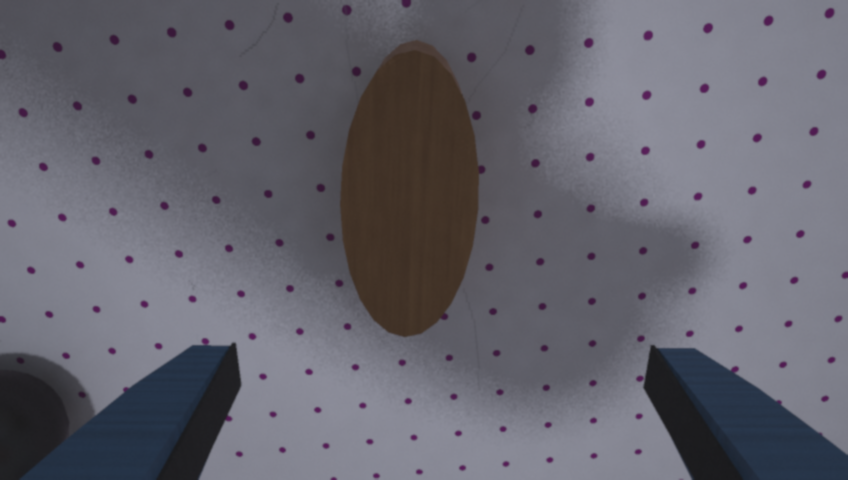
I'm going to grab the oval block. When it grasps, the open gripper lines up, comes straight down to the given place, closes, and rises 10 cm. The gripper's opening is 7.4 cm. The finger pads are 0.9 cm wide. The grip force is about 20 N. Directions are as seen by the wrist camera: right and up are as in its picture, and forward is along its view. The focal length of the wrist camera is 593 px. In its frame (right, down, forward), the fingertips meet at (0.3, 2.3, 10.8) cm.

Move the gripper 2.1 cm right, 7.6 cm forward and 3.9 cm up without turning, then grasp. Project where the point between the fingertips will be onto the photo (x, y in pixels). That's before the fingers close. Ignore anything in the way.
(502, 186)

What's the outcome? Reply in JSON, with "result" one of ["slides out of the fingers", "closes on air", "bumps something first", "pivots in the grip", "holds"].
{"result": "bumps something first"}

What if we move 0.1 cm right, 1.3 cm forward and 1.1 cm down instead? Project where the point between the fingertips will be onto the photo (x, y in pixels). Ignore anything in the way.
(445, 405)

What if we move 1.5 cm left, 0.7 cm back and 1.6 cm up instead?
(357, 280)

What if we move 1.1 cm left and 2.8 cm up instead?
(383, 210)

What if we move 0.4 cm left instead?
(418, 365)
